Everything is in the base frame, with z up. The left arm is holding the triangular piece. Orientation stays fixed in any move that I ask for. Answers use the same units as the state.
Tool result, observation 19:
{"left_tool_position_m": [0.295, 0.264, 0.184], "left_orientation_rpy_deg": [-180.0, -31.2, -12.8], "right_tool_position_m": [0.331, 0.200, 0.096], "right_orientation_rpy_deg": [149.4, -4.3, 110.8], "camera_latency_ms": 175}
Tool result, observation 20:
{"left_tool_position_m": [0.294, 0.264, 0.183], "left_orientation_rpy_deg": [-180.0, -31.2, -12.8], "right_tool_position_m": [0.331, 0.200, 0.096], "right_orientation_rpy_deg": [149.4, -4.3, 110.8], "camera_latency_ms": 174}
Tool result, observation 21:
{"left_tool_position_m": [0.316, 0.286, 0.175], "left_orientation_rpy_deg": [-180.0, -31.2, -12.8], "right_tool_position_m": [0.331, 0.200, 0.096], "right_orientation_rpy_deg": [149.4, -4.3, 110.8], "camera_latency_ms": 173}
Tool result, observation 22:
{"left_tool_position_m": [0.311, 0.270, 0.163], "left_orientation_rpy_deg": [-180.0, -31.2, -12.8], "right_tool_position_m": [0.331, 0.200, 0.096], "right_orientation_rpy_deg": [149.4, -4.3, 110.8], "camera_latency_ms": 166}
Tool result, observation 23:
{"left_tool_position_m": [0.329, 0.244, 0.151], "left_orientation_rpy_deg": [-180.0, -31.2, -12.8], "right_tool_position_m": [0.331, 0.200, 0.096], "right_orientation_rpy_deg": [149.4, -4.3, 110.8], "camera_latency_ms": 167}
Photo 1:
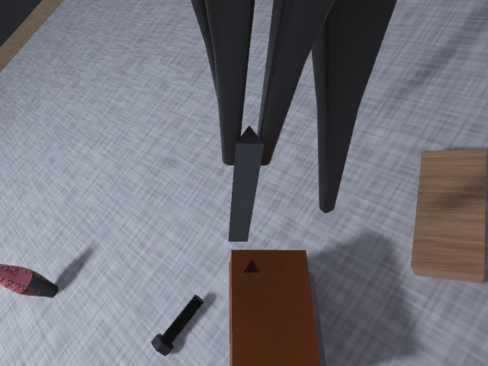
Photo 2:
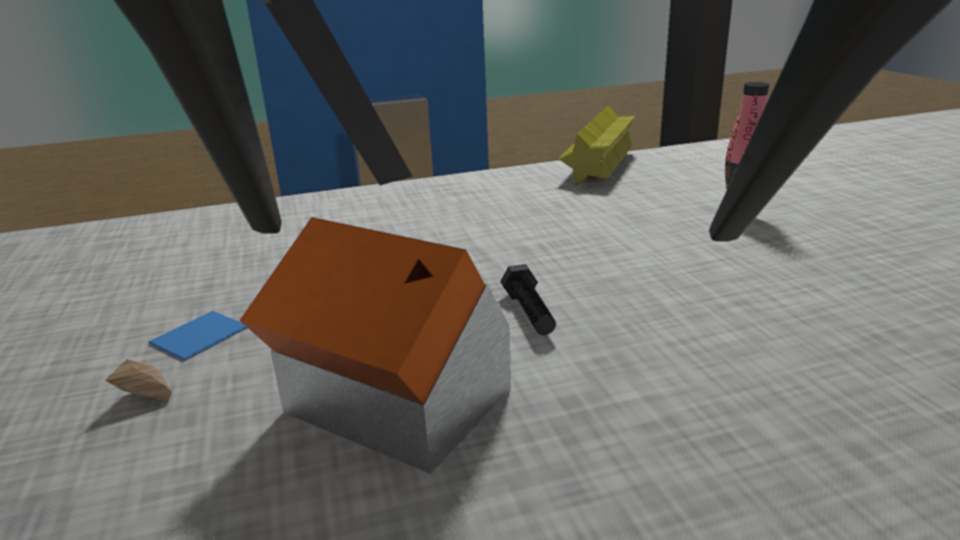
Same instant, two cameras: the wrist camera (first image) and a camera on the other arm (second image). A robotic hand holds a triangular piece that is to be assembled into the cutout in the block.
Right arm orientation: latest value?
[149.4, -4.3, 110.8]
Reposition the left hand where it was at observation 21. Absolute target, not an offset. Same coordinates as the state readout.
[0.316, 0.286, 0.175]
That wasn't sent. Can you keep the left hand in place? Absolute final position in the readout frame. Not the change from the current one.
[0.329, 0.244, 0.151]
